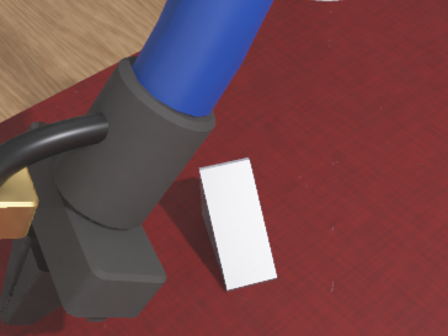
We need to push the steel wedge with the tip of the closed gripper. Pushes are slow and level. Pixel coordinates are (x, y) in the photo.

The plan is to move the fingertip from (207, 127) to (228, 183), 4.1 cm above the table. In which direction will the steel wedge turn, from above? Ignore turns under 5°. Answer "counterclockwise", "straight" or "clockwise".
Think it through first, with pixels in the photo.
In the photo, it goes mostly down.
The center of mass is at (233, 219). Projected to the push's height, it's at (233, 196).
The push's line passes through the center of mass.
Pushing down, through the center of mass, slides it with almost no turn.
Answer: straight
